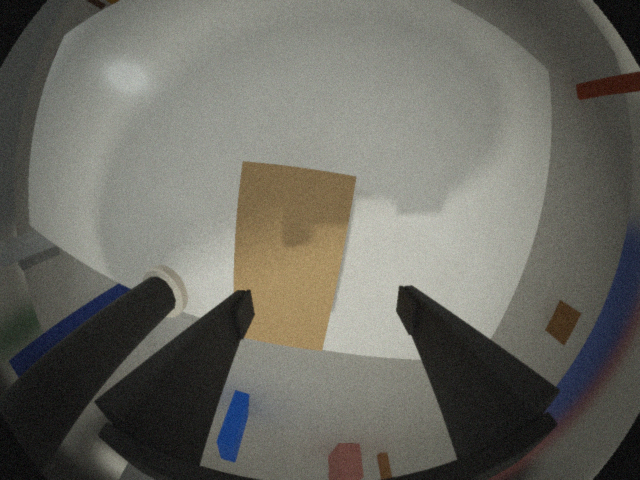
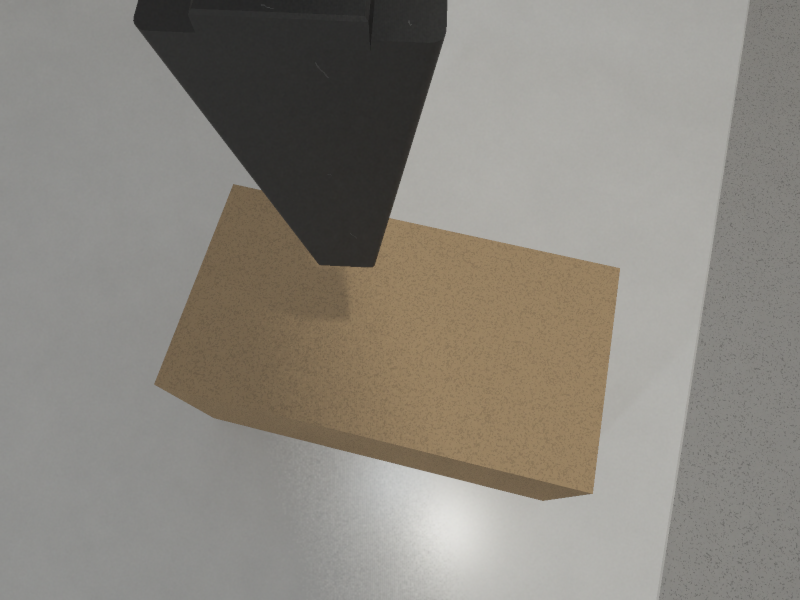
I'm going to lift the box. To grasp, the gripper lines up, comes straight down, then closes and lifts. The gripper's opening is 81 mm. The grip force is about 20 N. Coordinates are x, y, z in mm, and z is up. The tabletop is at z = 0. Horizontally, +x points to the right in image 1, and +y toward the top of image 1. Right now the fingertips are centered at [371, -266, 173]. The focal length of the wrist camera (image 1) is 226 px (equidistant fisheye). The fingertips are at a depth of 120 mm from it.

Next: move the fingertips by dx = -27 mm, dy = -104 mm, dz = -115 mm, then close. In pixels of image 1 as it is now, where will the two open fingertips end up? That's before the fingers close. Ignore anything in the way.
[268, 328] and [334, 328]

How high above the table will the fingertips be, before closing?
59 mm

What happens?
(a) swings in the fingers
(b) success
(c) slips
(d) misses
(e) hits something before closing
e

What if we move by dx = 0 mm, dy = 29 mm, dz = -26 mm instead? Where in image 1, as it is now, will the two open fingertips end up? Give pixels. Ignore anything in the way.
[260, 241] and [389, 237]

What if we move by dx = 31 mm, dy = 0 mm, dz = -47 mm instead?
[311, 272] and [416, 267]
